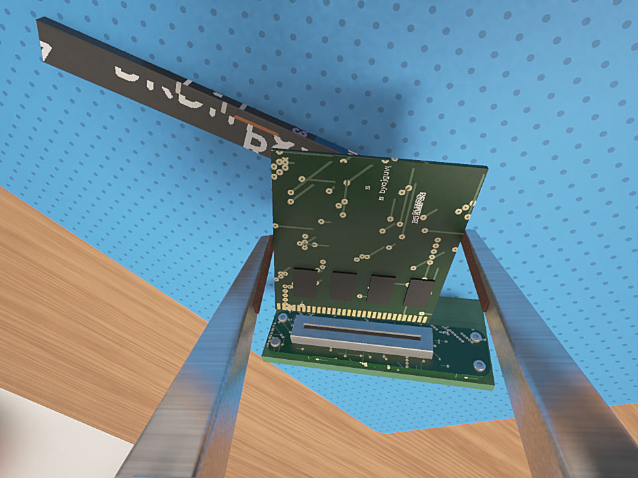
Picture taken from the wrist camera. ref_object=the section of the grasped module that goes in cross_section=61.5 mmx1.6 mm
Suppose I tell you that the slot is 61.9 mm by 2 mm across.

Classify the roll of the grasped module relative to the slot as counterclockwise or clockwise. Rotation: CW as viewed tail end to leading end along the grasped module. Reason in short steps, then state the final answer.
Across its leading end, its midline runs from [277, 308] to [425, 321]
Matched to the slot, that would run from [279, 301] to [426, 329]
So it's rolled about 7° counterclockwise
So: Counterclockwise
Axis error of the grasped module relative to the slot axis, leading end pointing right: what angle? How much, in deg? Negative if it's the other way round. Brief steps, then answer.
Leading end at [351, 315]
50 mm back along its center line: [369, 213]
If it were straight, that would be at [344, 219]
The difference has a component of 25.3 px right
At about 3.21 px/mm, that's 25.3 / 3.21 = 7.9 mm
Its tail end leans asin(7.9 / 50) = 9° that way, so its leading end points left
So: -9
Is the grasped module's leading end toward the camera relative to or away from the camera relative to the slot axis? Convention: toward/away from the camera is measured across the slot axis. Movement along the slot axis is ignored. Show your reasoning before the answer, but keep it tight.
Leading end at [351, 315], slot at [360, 331]
Gap along the axis ≈ 47.1 mm
Pushed straight in, it lands at [355, 372]
Its miss has a component of 40.4 px toward the camera
Scale that way ≈ 1.77 px/mm
Offset = 40.4 / 1.77 = 22.8 mm
So: Toward
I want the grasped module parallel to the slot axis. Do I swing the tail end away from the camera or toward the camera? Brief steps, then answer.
Leading end at [351, 315]
50 mm back along its center line: [369, 213]
If it were straight, that would be at [344, 219]
The difference has a component of 6.2 px away from the camera
At about 2.02 px/mm, that's 6.2 / 2.02 = 3.1 mm
Its tail end leans asin(3.1 / 50) = 4° that way, so its leading end points toward the camera
So: Toward
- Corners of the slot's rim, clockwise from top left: [305, 324], [419, 336], [419, 339], [304, 327]
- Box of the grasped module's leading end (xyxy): [277, 306, 425, 323]
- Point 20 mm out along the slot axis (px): [359, 308]
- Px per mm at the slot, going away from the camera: 1.6
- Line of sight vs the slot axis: 33°
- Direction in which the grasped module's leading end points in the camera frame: [-0.06, 0.77, 0.63]
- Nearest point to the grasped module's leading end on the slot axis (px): [357, 272]
